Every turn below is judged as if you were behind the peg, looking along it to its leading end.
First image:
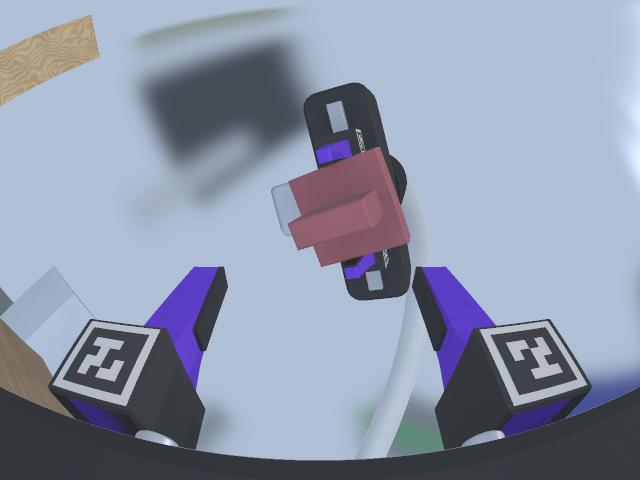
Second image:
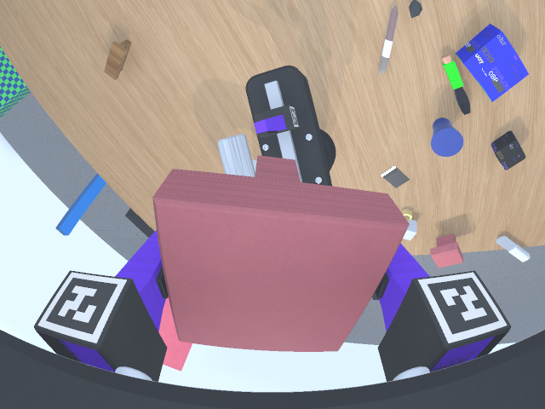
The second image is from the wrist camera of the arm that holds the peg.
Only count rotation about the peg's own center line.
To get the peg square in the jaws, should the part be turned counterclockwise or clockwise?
counterclockwise

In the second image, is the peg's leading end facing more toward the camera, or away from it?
away
